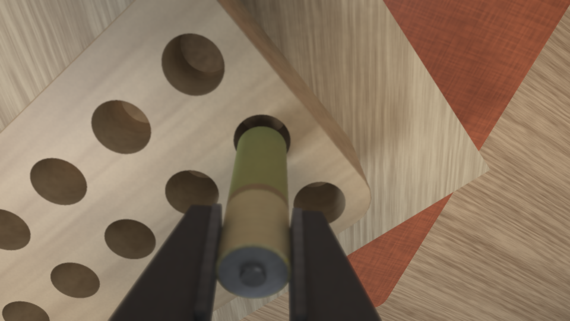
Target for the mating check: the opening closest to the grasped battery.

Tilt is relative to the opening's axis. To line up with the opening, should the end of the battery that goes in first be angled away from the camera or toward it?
away
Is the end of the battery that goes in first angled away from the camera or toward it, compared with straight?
toward
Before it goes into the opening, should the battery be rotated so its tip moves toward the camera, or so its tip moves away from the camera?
It should be rotated so its tip moves away from the camera.
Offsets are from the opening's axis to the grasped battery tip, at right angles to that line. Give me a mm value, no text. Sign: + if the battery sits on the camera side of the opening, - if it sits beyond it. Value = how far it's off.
-2
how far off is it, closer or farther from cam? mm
farther, 2 mm
